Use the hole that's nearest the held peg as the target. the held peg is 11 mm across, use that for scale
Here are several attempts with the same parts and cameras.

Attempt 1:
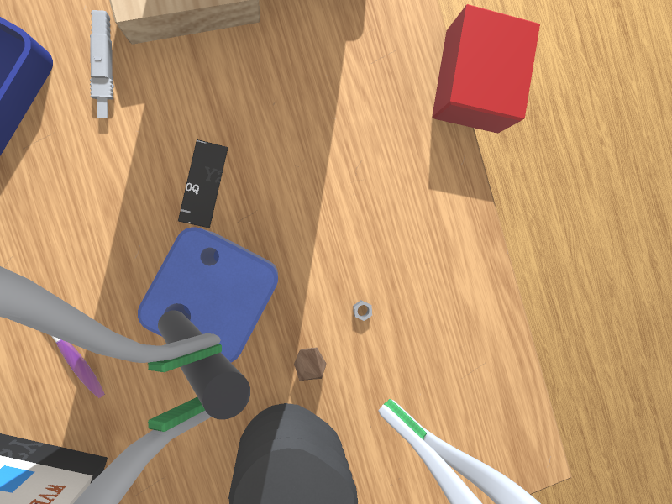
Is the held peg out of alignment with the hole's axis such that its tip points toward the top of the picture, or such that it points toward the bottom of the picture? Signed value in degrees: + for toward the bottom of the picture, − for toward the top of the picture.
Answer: -2.9

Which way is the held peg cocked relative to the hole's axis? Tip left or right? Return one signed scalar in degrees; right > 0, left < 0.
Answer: -21.4

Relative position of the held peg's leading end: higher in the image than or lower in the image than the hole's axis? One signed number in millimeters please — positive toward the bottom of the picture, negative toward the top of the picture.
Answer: 0

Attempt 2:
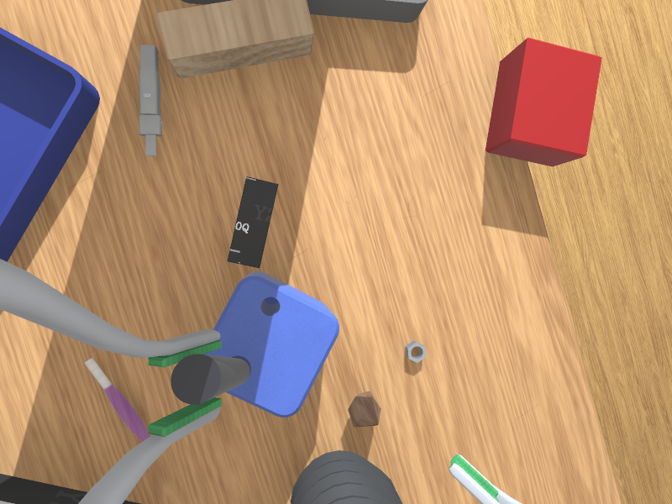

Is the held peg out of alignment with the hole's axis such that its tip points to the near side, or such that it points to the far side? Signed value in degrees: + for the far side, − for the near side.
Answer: 13.7

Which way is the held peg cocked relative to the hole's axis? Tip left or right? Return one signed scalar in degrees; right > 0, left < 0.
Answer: 5.6

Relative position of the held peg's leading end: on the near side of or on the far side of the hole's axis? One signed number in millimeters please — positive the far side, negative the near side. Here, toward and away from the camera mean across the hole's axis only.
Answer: 0

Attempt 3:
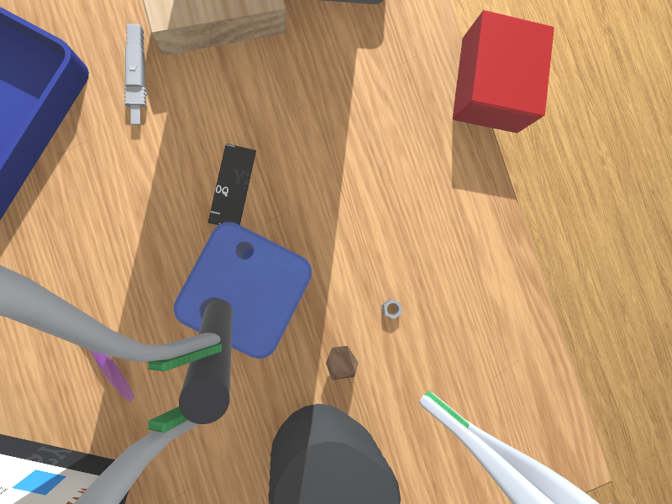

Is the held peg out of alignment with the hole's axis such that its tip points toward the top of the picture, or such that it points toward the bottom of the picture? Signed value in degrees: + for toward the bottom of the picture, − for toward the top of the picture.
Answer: -10.3

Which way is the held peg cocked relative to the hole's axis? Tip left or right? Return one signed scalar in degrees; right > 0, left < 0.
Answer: -5.8

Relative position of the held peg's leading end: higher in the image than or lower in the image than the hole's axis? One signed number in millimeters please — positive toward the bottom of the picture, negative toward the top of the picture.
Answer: 0

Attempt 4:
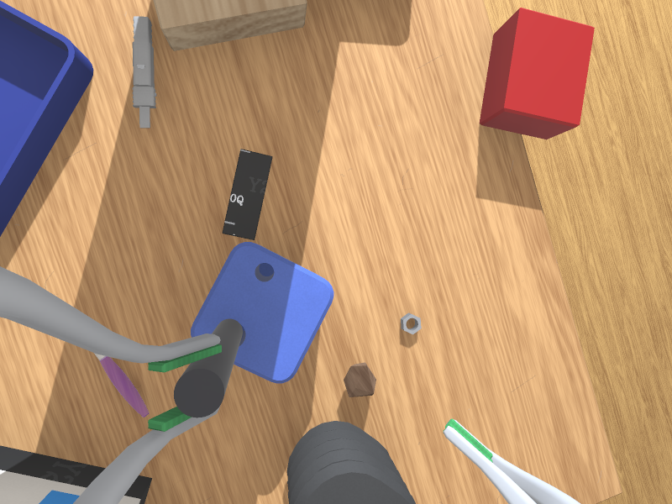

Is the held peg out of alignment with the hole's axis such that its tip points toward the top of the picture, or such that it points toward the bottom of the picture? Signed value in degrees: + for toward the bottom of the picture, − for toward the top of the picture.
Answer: 1.1

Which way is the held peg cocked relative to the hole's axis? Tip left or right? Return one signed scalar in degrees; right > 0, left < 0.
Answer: -1.7

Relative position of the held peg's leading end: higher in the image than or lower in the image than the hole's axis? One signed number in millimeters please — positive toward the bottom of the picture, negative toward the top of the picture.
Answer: -2

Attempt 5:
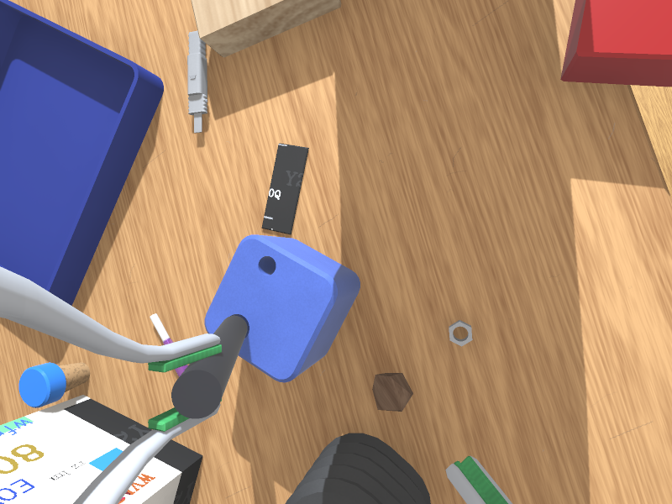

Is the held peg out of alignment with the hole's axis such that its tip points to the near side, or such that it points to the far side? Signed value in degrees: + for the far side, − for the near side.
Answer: 23.1

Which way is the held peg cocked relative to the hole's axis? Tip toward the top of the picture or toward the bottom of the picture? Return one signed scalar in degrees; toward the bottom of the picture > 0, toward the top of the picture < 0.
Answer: -8.0

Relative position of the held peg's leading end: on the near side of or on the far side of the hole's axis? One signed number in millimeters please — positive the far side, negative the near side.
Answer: 0

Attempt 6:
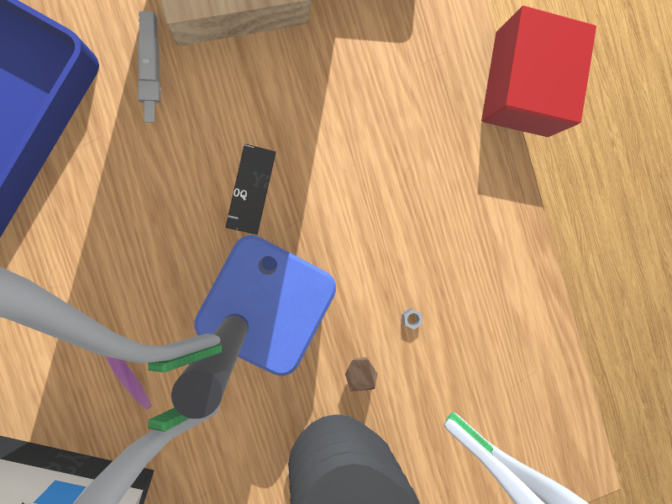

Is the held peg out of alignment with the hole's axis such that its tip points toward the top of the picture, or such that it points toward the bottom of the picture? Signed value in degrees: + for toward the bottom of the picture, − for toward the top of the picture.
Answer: 0.0

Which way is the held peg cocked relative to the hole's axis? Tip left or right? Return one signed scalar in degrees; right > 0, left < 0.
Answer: 0.0

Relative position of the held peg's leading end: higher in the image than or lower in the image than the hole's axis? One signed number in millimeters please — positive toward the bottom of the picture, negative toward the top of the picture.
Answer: 0

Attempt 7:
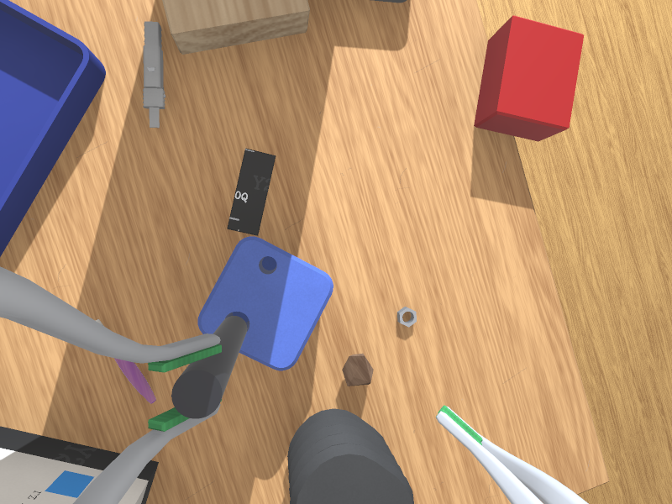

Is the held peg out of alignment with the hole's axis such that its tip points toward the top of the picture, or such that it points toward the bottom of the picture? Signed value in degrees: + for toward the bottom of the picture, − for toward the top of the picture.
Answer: 0.0

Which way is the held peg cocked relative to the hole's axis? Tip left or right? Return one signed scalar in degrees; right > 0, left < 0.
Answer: -0.1

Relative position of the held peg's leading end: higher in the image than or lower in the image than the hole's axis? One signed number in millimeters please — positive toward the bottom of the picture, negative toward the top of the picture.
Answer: 0

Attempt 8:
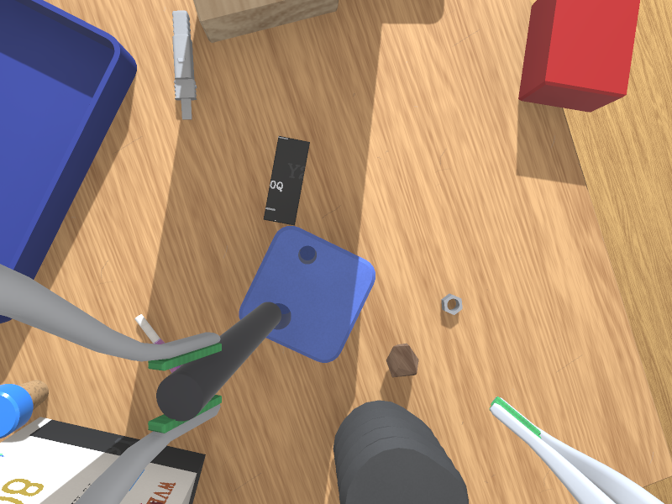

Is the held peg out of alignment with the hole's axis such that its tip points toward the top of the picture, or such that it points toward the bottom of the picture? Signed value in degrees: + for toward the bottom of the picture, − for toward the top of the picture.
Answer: -3.4

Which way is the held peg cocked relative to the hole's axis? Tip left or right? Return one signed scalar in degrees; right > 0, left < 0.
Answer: 8.7

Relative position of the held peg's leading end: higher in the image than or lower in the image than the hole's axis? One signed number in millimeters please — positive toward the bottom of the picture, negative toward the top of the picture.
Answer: -2
